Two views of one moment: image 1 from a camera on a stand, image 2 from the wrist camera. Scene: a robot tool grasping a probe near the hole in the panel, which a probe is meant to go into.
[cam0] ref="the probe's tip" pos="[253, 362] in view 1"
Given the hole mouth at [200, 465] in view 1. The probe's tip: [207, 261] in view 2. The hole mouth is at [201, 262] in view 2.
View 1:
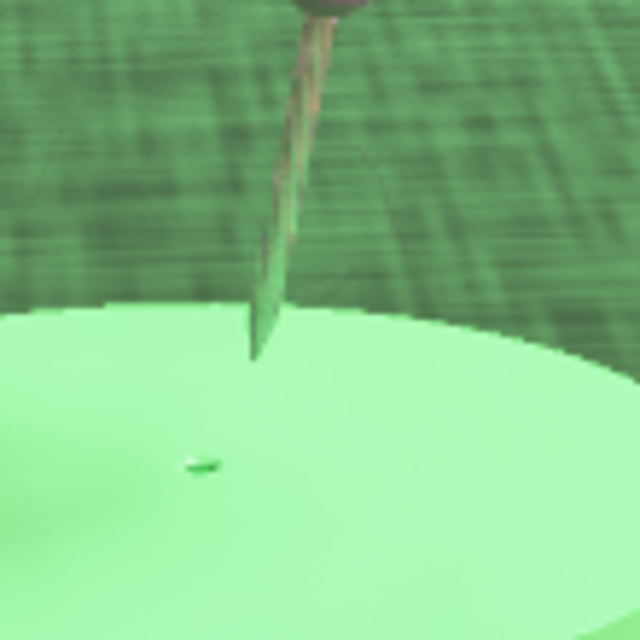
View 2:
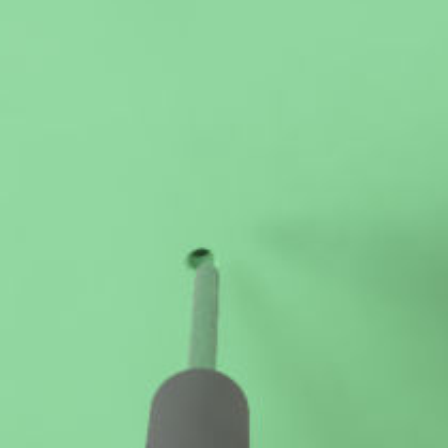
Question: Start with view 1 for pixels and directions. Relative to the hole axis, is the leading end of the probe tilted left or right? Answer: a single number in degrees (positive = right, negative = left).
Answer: -10
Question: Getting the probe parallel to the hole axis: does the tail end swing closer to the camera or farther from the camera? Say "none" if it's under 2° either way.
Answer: Farther
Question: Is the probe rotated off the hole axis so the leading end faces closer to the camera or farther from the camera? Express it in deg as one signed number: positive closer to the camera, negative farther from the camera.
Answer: -4
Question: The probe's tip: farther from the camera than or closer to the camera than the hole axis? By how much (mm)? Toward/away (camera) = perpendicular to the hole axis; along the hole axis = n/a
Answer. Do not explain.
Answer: Closer, 6.3 mm
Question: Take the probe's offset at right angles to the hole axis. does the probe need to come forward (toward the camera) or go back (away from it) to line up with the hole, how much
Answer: back, 6.3 mm
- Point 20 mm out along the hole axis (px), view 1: [199, 276]
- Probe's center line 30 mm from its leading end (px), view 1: [309, 75]
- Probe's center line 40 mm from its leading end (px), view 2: [199, 419]
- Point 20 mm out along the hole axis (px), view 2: [213, 348]
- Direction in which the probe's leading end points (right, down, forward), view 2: [-0.02, -0.27, 0.96]
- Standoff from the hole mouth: 13.1 mm
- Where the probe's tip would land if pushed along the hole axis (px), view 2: [200, 209]
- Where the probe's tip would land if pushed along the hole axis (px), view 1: [253, 485]
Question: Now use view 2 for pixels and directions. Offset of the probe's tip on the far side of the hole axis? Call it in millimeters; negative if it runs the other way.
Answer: -8.2
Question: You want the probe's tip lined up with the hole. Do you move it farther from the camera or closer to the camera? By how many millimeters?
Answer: Farther, 8.2 mm
